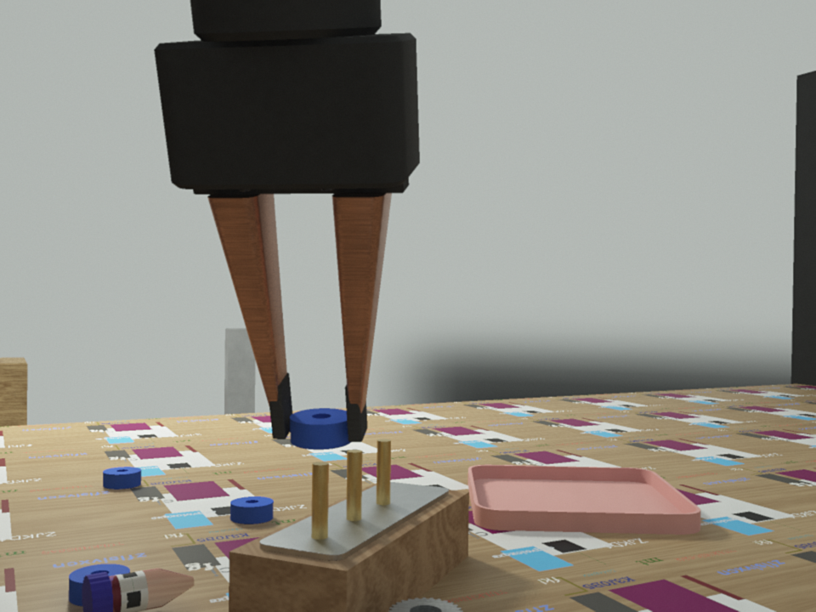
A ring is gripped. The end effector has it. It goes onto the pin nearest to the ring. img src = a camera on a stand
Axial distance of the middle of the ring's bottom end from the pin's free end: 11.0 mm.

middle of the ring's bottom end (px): (321,440)
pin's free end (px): (320,463)
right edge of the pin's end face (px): (328,463)
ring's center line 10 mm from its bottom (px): (321,420)
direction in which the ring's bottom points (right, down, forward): [0.00, 0.99, 0.13]
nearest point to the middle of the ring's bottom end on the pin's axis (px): (320,440)
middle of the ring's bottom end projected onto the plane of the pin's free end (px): (321,463)

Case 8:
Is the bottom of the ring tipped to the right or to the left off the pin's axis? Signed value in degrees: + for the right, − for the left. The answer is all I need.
1.4

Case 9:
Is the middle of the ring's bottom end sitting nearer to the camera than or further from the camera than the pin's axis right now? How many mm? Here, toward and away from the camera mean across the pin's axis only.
Hard to tell from this view: probably between 3 mm nearer and 7 mm further. I'd look again from closer, or from another side.

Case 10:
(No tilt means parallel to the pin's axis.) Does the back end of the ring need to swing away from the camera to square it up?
Yes
